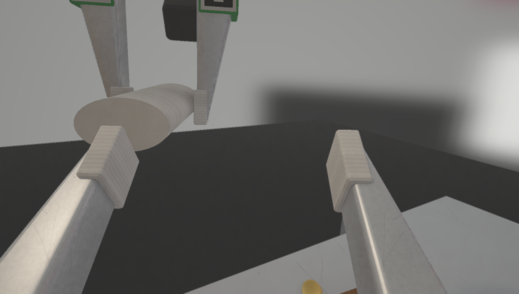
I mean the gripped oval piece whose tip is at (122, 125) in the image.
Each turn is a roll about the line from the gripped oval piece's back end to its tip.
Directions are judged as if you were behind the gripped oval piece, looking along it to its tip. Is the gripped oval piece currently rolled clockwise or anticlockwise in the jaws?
clockwise

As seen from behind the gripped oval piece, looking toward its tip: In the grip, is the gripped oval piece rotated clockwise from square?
yes
